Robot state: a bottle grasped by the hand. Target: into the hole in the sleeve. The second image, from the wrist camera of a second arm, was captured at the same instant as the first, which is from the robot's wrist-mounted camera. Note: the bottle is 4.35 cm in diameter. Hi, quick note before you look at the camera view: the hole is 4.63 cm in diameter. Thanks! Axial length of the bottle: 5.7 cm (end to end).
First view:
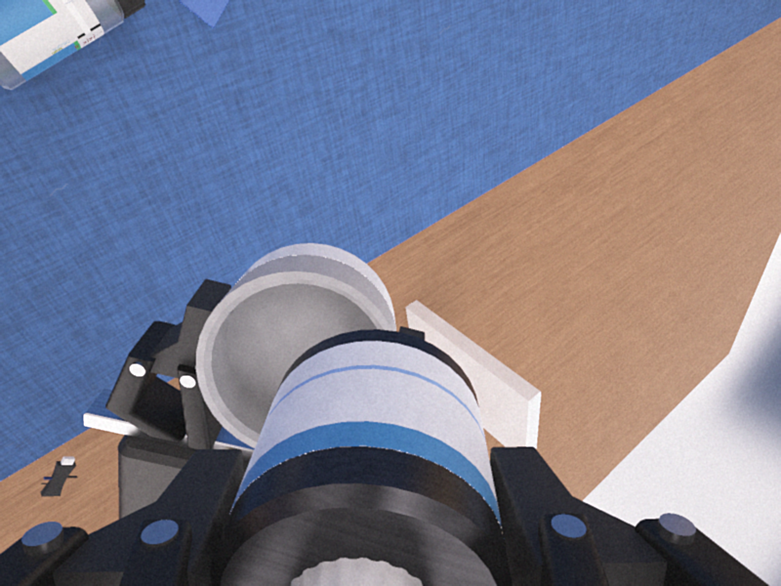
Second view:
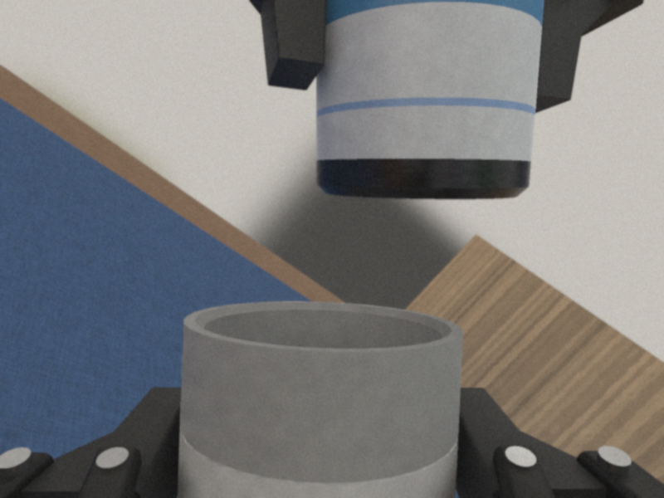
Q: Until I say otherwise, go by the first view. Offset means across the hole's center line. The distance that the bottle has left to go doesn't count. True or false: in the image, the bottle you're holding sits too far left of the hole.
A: False

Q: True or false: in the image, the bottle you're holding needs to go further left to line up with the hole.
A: True

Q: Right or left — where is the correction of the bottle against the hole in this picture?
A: Left

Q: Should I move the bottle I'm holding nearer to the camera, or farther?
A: I should move it farther.

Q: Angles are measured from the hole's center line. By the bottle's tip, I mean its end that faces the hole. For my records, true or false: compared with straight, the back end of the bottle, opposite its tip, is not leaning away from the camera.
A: False

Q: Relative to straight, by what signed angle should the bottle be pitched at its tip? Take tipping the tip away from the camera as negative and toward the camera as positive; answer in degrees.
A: -8°

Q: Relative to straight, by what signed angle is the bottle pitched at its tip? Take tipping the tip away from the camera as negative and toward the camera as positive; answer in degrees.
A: +8°

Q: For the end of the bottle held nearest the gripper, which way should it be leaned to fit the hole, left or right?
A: right
